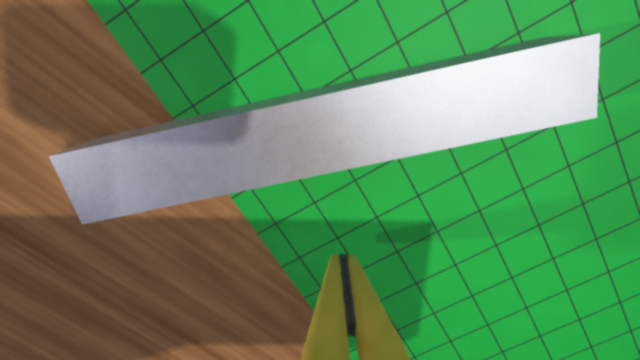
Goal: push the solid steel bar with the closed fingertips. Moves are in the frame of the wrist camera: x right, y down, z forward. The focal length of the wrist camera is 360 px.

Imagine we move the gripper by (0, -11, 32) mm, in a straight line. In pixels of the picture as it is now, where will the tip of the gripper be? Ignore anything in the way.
(338, 219)

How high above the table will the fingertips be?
-22 mm

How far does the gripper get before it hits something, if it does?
About 13 mm

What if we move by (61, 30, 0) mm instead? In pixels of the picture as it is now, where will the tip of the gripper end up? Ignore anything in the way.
(502, 338)

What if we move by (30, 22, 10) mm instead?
(415, 308)

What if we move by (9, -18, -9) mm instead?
(370, 214)

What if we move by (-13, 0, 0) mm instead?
(309, 259)
